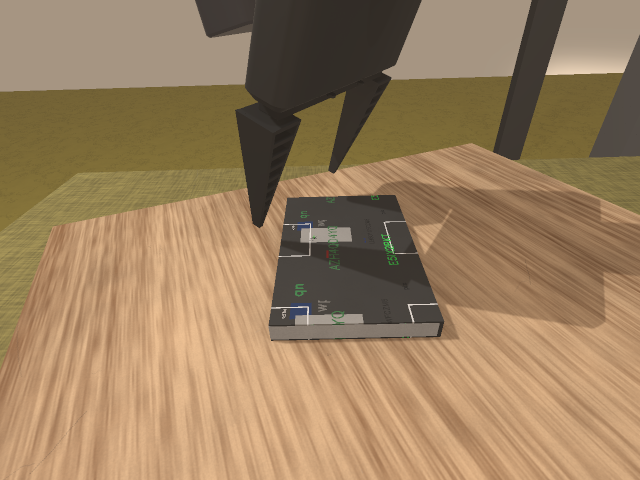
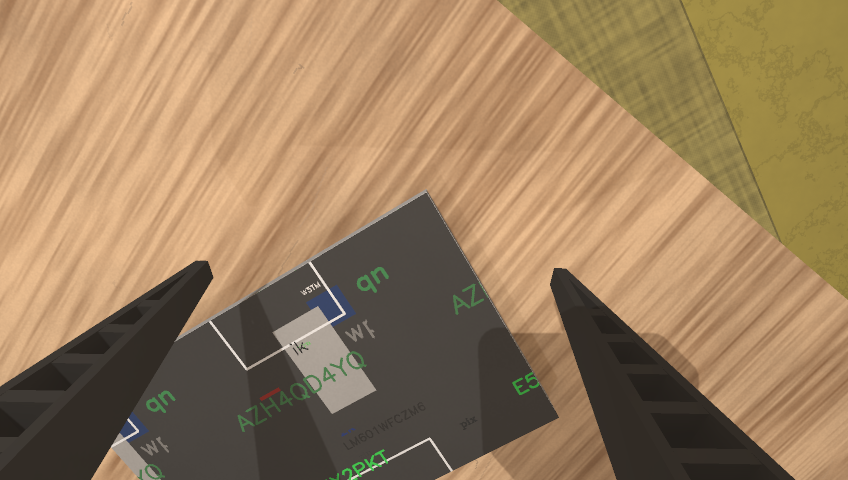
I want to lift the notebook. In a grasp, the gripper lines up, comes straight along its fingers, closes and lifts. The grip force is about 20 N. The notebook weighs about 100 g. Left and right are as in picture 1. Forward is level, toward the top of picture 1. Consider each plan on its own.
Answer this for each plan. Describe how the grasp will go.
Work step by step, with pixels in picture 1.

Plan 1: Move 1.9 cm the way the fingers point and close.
Open fingertips: [255, 243] and [324, 190]
Their height above the table: 0.6 cm
Way in: clear.
The fingers overlap it by 0.6 cm from their tips.
They meet a corner or a slope.
That's too steep for friction to hold.
Answer: It slips out as the fingers close.

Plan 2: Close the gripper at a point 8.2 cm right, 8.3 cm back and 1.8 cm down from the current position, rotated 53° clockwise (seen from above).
Open fingertips: [360, 295] and [518, 283]
Their height above the table: 0.6 cm
Way in: a finger hits the notebook at [358, 295].
Answer: A finger hits the notebook on the way in.
